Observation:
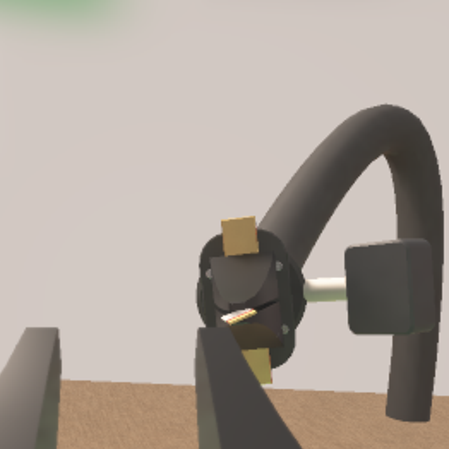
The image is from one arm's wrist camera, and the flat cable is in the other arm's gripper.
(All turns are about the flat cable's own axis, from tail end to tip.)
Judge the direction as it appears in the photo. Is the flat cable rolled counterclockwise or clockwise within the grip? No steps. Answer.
Counterclockwise
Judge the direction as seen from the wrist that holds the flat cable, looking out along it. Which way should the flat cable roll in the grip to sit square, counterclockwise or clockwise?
Counterclockwise
